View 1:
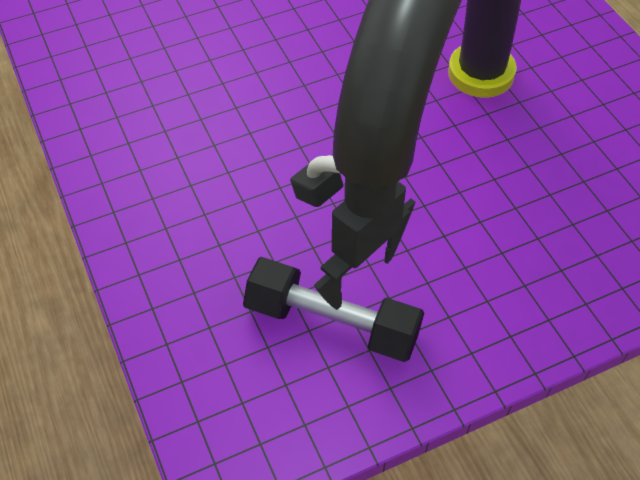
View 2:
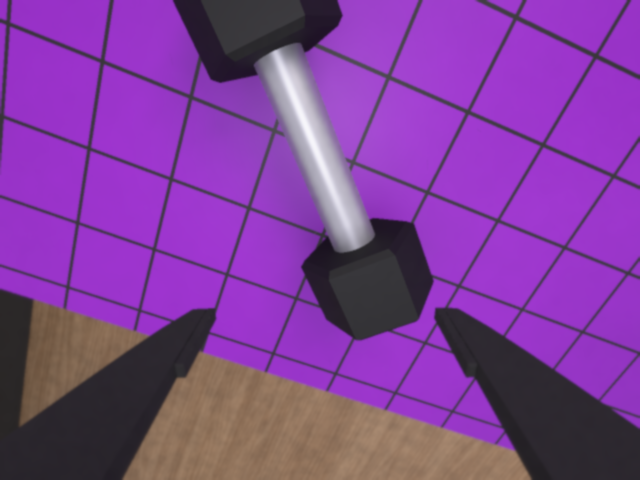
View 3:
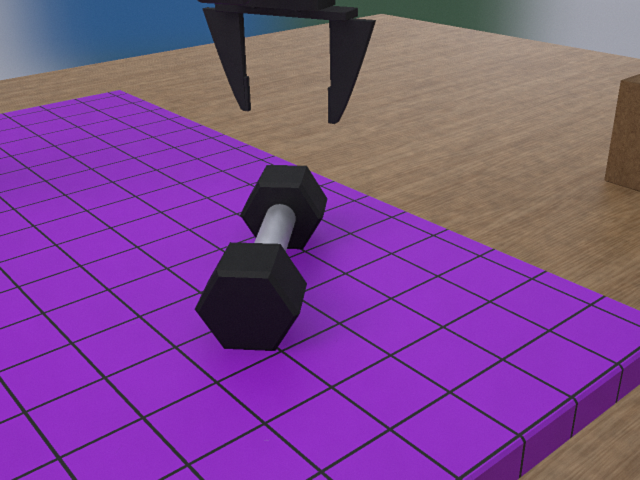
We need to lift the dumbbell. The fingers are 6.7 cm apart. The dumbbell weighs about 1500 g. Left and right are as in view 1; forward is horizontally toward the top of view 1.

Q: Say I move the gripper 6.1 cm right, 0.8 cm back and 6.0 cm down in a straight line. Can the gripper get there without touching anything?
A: Yes.
